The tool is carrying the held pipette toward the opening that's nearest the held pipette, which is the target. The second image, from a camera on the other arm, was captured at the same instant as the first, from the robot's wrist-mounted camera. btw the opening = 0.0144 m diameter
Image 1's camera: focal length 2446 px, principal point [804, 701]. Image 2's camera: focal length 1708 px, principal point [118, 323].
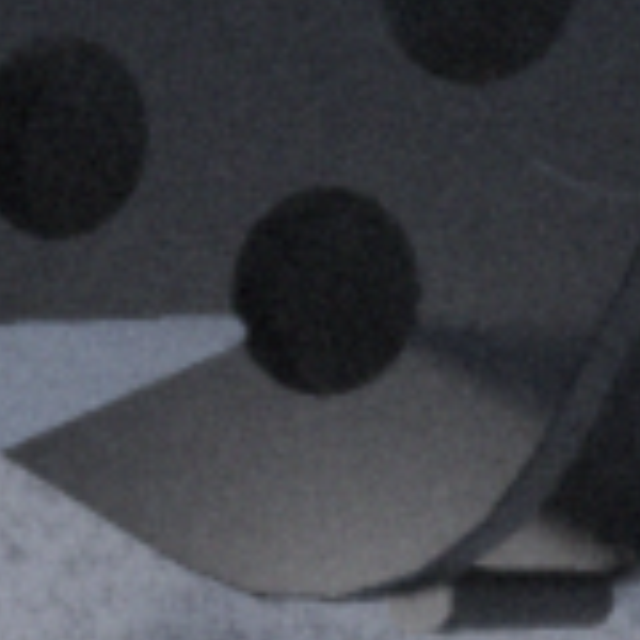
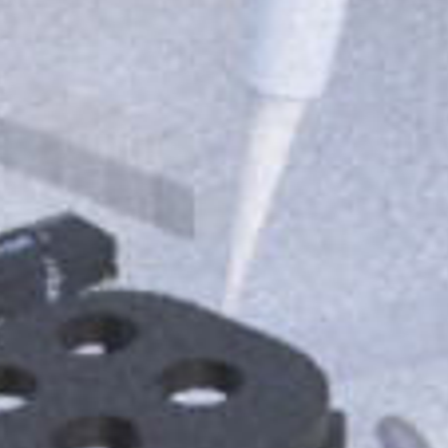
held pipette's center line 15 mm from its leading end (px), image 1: [105, 359]
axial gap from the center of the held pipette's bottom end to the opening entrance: 13 mm

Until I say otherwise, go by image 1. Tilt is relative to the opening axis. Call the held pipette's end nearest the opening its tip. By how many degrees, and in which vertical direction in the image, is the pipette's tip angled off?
12° up

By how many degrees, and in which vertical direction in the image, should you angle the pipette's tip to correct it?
12° down

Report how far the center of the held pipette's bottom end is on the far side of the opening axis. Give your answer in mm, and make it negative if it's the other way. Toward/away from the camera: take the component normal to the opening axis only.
-1
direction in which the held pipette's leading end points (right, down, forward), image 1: [0.27, -0.25, 0.93]
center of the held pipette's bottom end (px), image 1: [232, 330]
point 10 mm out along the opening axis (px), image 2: [198, 327]
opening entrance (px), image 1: [324, 291]
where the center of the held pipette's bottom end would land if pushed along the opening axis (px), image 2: [224, 382]
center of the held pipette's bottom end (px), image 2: [223, 311]
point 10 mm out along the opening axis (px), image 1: [253, 273]
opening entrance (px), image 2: [199, 380]

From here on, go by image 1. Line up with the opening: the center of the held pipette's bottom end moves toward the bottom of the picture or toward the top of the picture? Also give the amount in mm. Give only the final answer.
up, 4 mm
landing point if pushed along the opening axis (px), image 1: [327, 350]
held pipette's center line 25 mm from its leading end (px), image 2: [257, 174]

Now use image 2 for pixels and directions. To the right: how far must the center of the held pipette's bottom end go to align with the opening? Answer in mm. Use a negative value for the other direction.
-4

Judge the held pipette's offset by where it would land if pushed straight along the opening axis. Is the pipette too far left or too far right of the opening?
right
